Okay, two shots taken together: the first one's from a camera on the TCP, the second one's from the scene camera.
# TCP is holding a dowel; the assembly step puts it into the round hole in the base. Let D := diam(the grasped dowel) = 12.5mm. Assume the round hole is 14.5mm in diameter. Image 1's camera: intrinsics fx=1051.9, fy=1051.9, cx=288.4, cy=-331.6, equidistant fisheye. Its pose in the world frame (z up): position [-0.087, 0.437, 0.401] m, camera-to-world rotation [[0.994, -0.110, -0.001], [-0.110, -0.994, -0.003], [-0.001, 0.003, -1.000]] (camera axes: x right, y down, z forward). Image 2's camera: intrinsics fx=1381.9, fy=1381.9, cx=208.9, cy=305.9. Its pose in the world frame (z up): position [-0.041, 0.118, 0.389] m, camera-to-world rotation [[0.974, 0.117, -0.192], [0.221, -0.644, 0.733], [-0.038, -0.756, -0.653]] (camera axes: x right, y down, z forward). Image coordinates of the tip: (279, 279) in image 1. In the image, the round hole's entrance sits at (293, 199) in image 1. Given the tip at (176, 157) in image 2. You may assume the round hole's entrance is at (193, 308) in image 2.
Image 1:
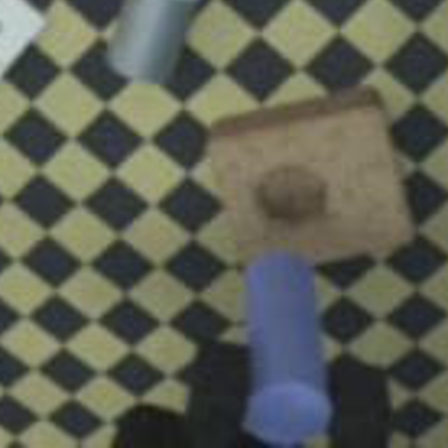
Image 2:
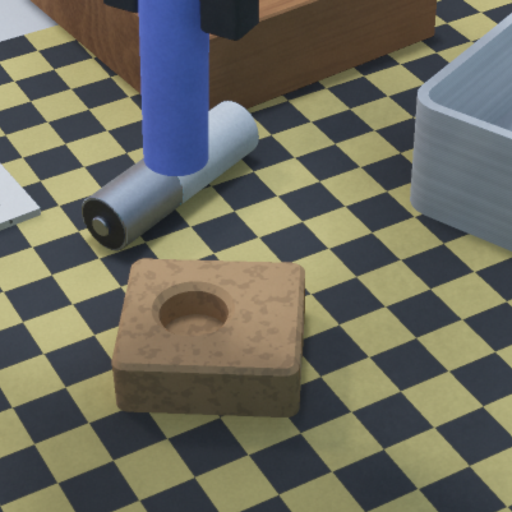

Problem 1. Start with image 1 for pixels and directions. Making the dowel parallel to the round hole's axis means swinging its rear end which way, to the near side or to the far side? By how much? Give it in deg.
Far side, 1 degree

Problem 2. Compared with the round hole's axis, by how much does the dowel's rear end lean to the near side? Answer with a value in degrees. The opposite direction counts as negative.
1

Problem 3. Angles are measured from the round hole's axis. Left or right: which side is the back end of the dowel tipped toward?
Right

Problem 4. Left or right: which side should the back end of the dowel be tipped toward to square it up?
Left

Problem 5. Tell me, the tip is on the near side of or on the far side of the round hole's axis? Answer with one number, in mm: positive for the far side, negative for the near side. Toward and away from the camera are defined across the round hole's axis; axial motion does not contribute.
-2.5

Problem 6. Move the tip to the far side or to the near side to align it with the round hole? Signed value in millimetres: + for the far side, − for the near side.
2.5
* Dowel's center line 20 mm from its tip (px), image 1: (283, 343)
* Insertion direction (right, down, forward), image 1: [0.00, 0.00, 1.00]
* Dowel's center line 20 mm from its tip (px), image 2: (174, 66)
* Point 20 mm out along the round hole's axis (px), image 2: (188, 231)
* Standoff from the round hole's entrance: 35.5 mm
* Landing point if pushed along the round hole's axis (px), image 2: (185, 298)
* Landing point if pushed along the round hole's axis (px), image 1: (280, 188)

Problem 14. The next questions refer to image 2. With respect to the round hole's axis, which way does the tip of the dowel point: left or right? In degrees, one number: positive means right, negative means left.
-2

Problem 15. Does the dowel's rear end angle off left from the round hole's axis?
No

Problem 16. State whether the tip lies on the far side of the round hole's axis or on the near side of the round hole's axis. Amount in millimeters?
Far side, 3.4 mm

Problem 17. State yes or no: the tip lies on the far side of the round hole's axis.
Yes
